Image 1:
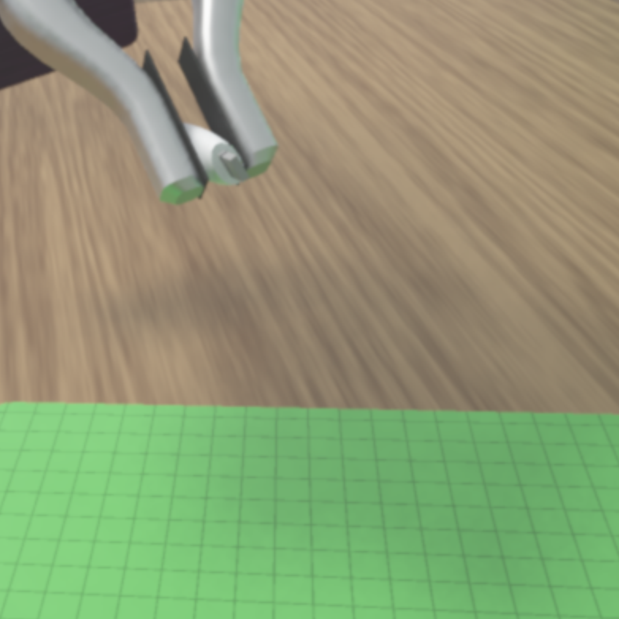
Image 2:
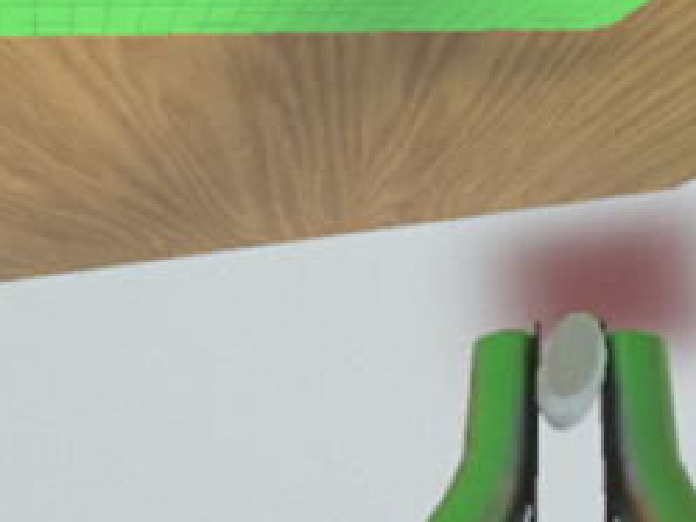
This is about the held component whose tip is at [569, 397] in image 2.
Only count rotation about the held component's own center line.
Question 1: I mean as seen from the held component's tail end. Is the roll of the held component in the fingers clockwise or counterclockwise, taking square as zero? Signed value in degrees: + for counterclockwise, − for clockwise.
-16

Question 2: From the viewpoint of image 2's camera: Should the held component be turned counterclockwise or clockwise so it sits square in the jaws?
Counterclockwise

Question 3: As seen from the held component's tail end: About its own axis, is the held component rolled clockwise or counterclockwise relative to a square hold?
Clockwise

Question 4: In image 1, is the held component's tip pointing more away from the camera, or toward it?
Toward

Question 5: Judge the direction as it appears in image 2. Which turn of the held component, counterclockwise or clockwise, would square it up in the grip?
Counterclockwise
